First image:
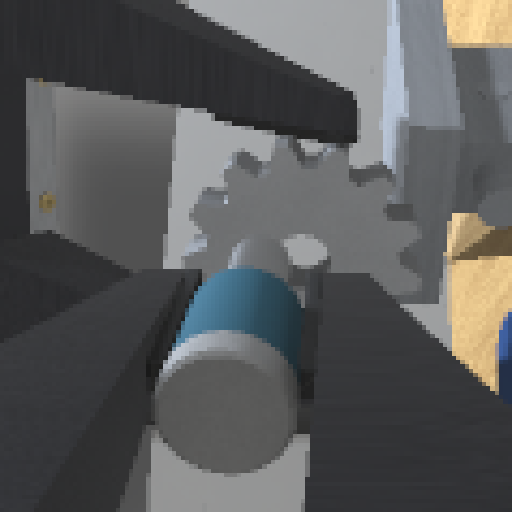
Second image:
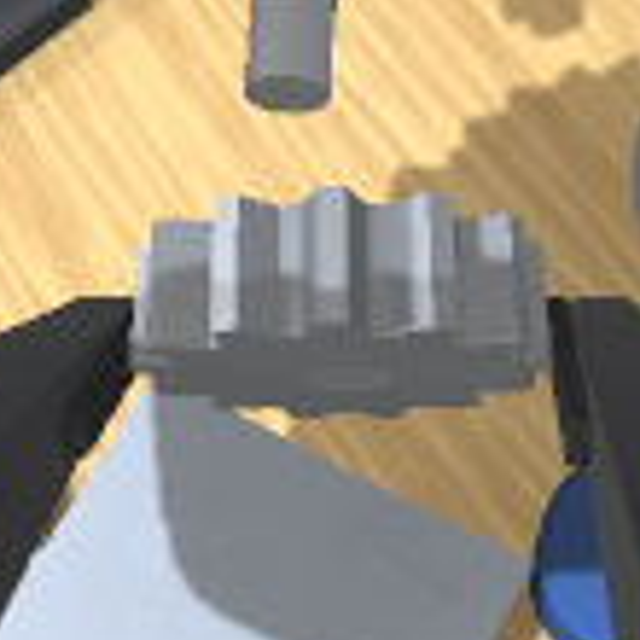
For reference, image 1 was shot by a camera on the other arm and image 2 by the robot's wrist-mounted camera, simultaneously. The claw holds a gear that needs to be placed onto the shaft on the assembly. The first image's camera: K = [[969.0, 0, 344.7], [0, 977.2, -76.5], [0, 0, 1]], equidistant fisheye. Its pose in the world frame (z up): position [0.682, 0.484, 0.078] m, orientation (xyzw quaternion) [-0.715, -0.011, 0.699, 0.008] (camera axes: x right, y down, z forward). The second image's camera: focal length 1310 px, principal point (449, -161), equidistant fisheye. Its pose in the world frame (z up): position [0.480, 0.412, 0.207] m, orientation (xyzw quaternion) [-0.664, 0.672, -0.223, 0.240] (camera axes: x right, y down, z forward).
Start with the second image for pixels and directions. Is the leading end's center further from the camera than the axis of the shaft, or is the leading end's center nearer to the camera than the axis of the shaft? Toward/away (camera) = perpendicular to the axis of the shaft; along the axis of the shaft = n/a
further
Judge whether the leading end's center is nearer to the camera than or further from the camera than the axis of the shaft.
further
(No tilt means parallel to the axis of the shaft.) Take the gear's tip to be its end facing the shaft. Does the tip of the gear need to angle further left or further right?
Further right
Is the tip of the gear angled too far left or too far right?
Too far left
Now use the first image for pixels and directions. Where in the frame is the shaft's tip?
(261, 263)
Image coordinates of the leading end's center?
(301, 262)
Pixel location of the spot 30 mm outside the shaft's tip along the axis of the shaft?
(275, 207)
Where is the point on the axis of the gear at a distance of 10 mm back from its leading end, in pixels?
(304, 245)
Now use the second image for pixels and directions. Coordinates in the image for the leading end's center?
(339, 259)
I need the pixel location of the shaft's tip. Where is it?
(287, 95)
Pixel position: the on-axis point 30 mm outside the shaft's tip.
(273, 377)
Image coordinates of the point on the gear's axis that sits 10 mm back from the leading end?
(341, 353)
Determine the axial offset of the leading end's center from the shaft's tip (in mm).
16.1
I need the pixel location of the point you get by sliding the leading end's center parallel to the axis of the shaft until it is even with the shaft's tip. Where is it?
(344, 117)
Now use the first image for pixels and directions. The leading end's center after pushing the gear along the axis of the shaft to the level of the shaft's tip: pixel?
(297, 297)
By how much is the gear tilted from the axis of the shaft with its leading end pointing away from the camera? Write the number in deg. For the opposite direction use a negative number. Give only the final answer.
-2
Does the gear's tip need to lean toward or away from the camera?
It needs to lean away from the camera.
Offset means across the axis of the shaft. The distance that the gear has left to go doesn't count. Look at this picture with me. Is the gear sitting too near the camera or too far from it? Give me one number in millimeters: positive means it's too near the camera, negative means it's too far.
-4.5 mm
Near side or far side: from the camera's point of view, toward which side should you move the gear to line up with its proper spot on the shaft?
Near side
